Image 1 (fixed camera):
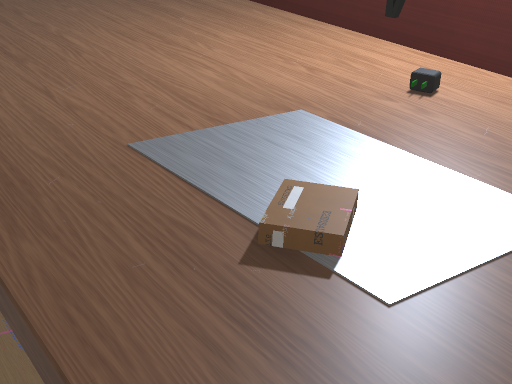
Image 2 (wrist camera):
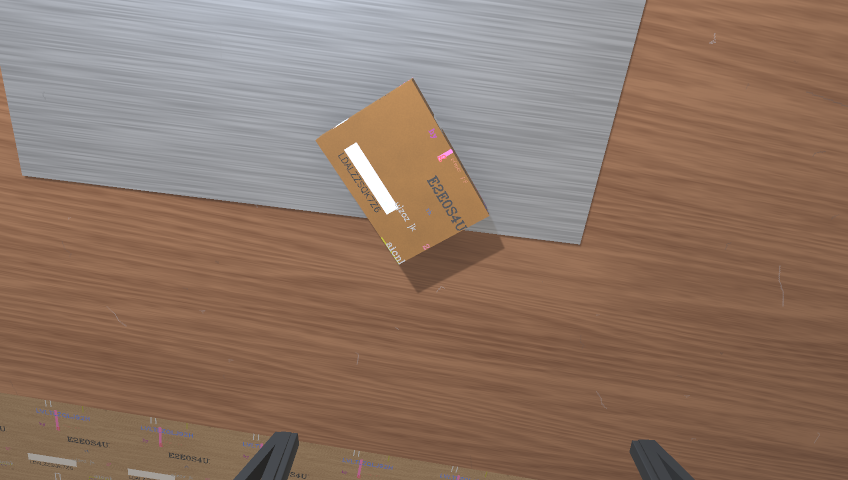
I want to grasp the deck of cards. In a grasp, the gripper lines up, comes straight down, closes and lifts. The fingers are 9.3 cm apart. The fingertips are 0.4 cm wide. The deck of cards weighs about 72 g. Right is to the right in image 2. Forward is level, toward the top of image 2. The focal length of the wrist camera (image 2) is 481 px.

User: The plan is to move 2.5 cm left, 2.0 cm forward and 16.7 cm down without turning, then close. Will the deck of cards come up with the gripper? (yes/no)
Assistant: yes
